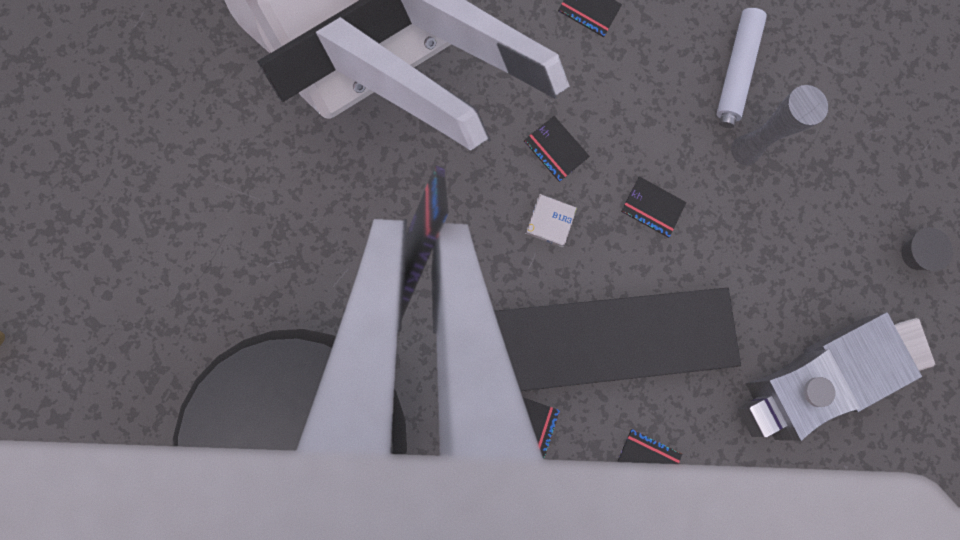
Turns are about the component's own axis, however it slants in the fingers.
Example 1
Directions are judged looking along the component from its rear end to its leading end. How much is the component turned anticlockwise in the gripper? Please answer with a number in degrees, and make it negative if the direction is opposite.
-19

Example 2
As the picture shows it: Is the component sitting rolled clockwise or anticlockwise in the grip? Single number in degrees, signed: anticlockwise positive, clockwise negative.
-19

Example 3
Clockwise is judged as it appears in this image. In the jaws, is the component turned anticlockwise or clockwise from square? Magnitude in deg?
19 deg clockwise
